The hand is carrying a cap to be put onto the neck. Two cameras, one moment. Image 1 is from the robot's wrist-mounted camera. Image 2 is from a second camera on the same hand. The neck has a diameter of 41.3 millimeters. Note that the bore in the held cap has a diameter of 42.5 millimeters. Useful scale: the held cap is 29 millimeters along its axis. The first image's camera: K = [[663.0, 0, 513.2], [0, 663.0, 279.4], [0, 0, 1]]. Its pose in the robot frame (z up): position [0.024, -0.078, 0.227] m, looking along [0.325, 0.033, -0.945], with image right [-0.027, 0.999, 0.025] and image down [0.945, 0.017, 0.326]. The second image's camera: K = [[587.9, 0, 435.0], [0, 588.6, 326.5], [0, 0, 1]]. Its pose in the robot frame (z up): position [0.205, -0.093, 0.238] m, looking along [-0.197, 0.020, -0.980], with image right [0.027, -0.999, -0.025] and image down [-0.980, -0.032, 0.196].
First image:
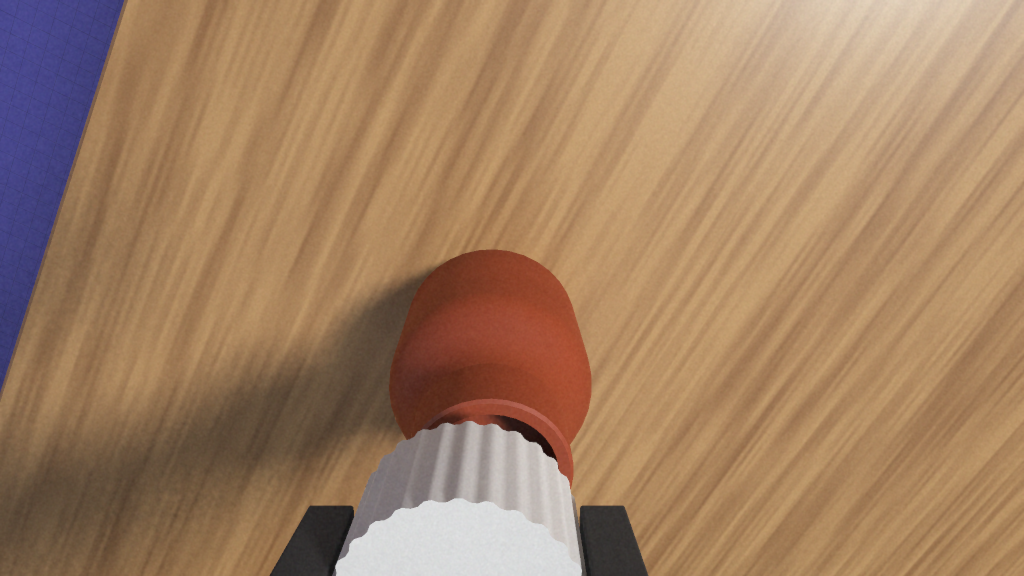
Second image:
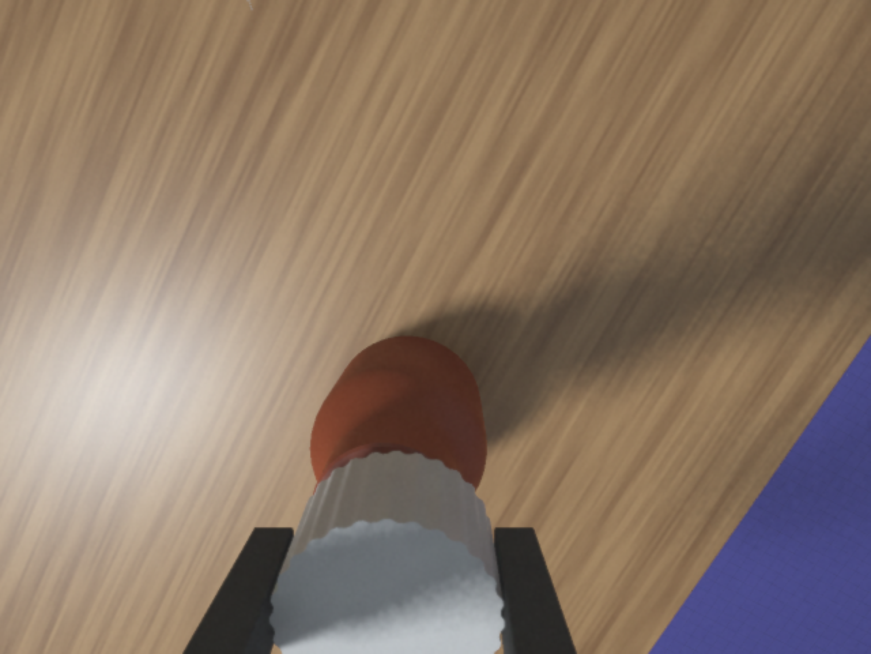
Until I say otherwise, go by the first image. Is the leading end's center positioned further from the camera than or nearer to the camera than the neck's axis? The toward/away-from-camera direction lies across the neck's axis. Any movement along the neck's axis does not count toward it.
further
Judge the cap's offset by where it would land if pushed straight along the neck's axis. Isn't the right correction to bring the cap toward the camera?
Yes
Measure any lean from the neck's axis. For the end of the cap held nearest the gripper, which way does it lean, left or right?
left
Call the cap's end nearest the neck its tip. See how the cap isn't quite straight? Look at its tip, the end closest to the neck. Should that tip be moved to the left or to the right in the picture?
Left
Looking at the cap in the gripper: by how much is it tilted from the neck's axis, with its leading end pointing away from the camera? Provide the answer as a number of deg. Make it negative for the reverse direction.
4
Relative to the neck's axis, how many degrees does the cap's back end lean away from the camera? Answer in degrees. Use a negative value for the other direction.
-4
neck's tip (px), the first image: (489, 475)
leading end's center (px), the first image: (469, 519)
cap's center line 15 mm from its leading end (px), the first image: (464, 564)
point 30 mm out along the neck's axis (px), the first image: (488, 565)
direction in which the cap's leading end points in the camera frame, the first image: [0.00, -0.26, 0.97]
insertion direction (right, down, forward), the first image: [-0.03, -0.33, 0.95]
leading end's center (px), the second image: (396, 537)
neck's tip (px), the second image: (384, 514)
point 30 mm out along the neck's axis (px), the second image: (370, 581)
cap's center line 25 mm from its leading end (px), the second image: (388, 609)
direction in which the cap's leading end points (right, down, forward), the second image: [0.00, -0.26, 0.97]
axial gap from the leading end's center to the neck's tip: 14.1 mm
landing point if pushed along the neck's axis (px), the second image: (400, 509)
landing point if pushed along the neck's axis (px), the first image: (471, 480)
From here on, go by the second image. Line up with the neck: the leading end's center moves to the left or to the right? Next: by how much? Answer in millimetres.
left, 4.2 mm
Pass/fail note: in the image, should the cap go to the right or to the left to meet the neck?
To the left
